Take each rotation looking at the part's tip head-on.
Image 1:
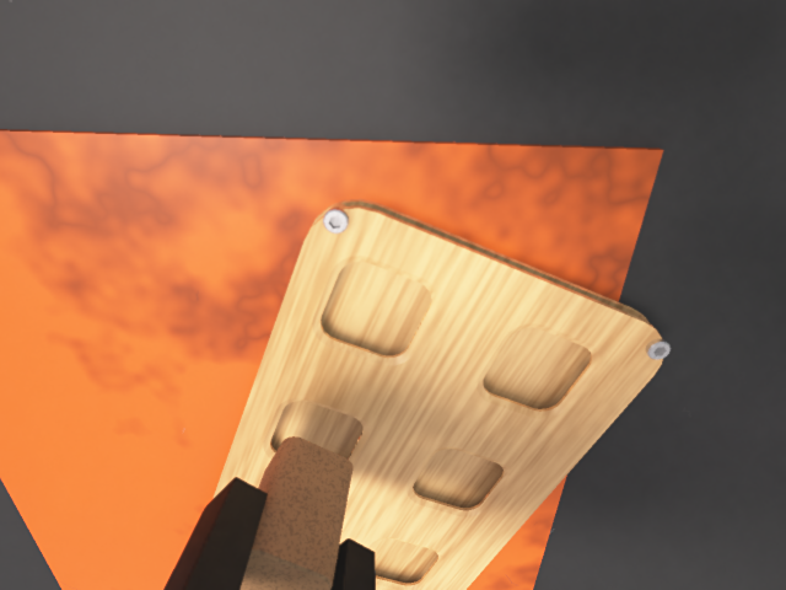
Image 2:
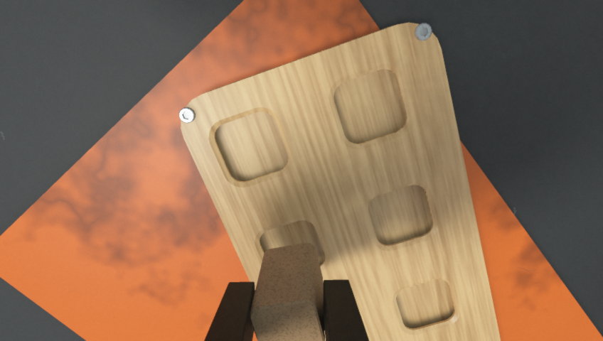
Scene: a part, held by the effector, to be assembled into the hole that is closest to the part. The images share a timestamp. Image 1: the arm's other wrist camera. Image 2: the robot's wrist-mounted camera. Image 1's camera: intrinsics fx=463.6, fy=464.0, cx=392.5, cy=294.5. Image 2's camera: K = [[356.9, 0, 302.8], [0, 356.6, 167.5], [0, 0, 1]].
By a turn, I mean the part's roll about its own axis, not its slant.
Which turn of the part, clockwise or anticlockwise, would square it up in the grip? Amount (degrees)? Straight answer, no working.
Anticlockwise, 12°

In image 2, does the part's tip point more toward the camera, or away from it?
Away
